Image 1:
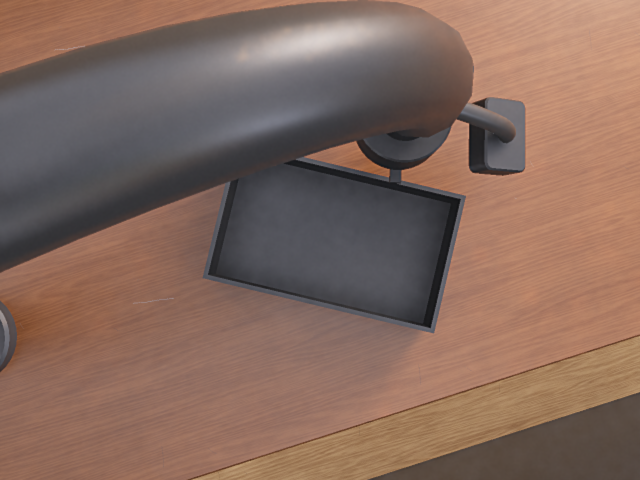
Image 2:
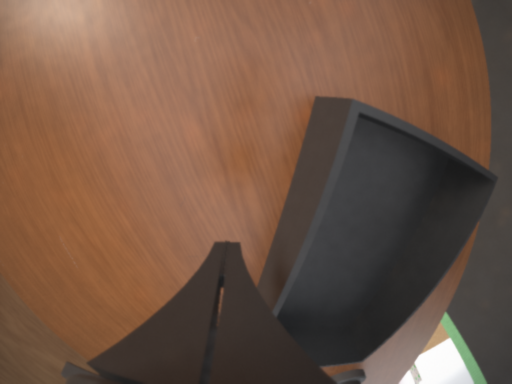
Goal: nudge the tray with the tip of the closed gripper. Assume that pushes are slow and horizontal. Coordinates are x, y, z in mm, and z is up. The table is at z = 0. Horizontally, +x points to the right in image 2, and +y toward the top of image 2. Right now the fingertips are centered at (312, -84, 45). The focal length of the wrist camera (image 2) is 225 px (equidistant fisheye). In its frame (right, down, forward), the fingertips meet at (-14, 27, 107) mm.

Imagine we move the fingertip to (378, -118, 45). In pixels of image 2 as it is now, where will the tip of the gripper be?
(341, 286)

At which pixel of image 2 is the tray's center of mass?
(352, 269)

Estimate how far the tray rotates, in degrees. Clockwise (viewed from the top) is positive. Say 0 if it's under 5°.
0

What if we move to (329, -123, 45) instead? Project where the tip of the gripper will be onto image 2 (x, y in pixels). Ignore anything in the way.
(261, 296)
